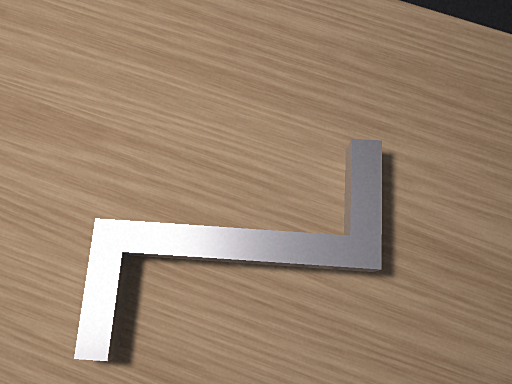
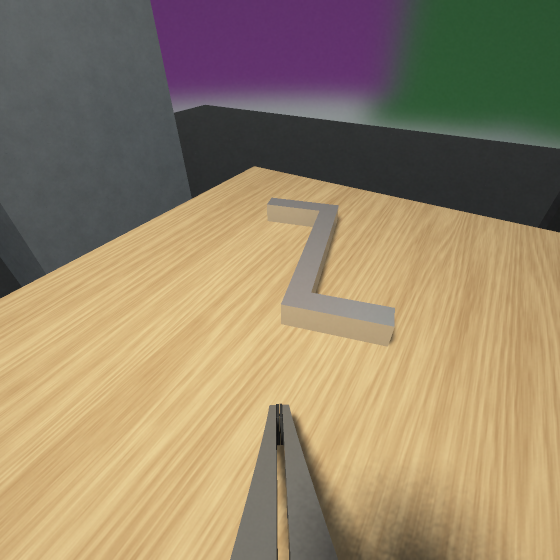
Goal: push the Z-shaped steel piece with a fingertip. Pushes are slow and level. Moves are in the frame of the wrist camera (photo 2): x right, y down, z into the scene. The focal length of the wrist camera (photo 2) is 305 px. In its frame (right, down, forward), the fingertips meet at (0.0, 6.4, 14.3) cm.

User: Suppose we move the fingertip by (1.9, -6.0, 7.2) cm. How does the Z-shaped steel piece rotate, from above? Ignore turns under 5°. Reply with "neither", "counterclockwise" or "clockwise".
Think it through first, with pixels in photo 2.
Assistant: The push goes from (279, 416) to (307, 286).
In photo 2, it goes mostly up.
The center of mass is at (315, 253).
The push's line passes through the center of mass.
Pushing up, through the center of mass, slides it with almost no turn.
Answer: neither

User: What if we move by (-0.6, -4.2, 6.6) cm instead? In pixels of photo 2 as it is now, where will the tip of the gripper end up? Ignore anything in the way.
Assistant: (270, 312)

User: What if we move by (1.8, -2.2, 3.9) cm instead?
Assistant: (309, 349)

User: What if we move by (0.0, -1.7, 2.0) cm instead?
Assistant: (279, 367)

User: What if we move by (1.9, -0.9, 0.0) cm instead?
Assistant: (319, 398)
